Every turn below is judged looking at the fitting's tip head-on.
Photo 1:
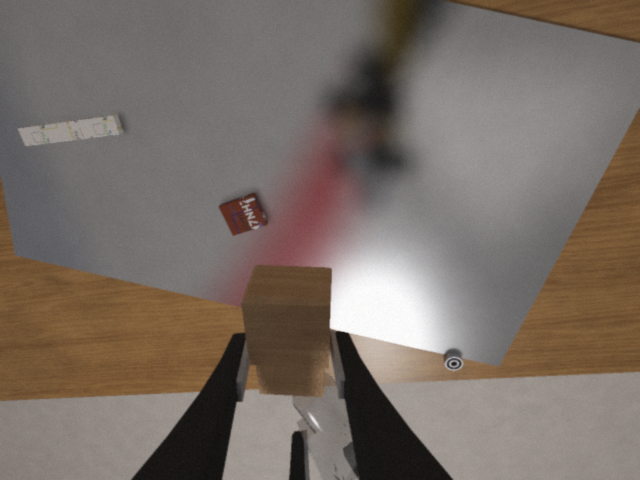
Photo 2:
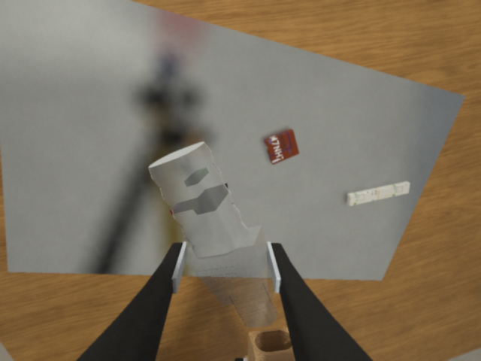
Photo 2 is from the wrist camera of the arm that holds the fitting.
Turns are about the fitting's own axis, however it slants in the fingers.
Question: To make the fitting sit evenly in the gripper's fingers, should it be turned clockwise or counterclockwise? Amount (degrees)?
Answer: clockwise, 21.8 degrees
